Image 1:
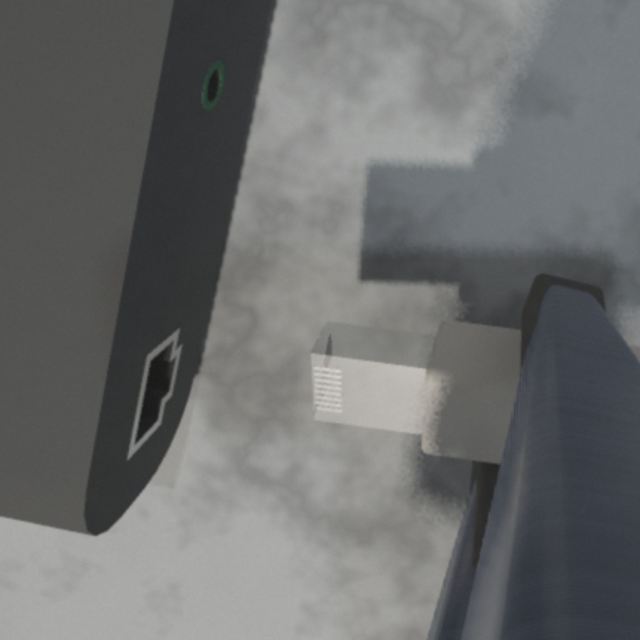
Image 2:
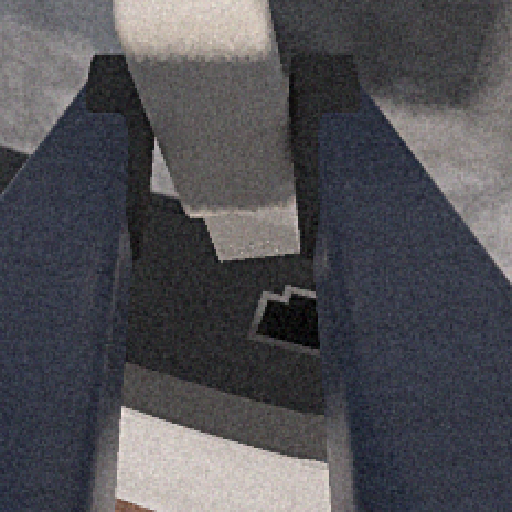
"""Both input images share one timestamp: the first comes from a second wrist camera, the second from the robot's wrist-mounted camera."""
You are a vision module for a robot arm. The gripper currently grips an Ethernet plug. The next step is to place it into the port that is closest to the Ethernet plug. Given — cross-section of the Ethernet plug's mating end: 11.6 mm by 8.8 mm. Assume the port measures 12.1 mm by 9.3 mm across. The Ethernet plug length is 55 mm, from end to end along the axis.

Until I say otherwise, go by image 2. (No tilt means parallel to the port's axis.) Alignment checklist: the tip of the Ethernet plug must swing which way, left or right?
left

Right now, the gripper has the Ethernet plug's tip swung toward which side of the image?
Right

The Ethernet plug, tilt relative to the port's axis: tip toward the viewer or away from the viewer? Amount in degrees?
3° away

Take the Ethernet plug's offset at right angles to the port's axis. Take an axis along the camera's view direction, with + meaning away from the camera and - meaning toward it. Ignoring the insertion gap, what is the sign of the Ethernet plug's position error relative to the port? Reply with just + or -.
+

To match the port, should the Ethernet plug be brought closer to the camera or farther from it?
Closer

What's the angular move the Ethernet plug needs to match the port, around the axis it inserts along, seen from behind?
19 degrees clockwise

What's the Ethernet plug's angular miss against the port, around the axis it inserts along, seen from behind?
19 degrees counterclockwise
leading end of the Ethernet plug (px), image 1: [319, 370]
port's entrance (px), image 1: [154, 391]
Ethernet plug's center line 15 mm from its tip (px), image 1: [431, 385]
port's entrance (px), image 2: [298, 325]
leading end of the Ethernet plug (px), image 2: [259, 238]
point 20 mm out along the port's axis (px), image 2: [305, 259]
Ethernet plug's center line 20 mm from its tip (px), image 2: [235, 157]
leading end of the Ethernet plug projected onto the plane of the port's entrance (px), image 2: [257, 304]
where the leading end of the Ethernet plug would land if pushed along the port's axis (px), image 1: [170, 334]
